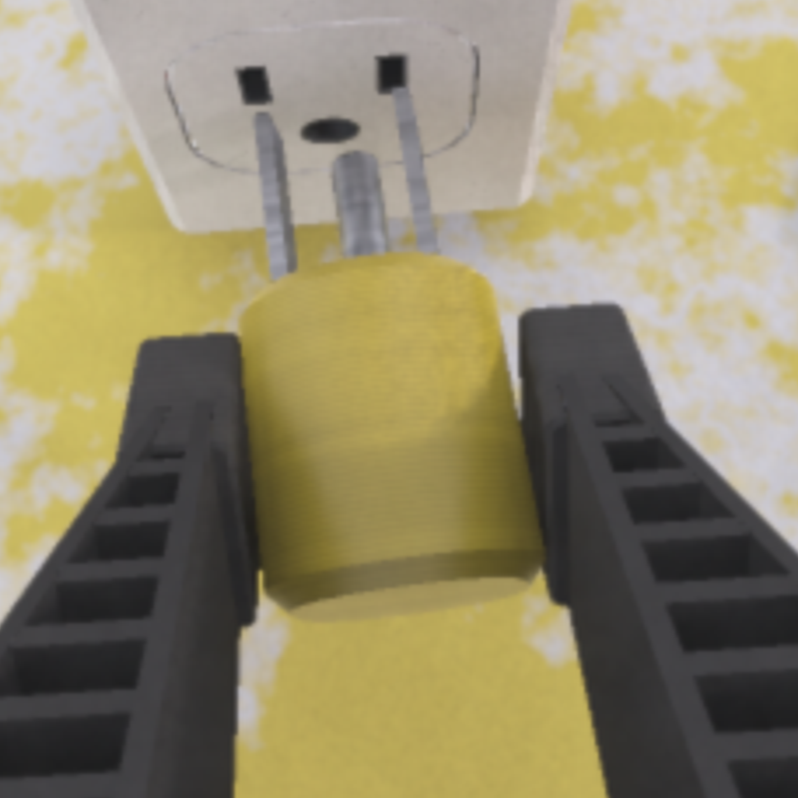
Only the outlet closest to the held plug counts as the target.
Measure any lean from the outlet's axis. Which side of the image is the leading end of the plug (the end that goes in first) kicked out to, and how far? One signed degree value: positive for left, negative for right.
3.4°

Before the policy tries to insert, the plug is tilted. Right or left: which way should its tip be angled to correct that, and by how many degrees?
Right, 3.4 degrees

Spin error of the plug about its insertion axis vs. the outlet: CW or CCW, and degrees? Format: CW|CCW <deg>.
CCW 6.2

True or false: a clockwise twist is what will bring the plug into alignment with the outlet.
True

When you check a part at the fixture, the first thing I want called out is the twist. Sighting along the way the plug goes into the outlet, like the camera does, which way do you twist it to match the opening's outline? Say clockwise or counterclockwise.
clockwise

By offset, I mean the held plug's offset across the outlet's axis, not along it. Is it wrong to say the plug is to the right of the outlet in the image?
No
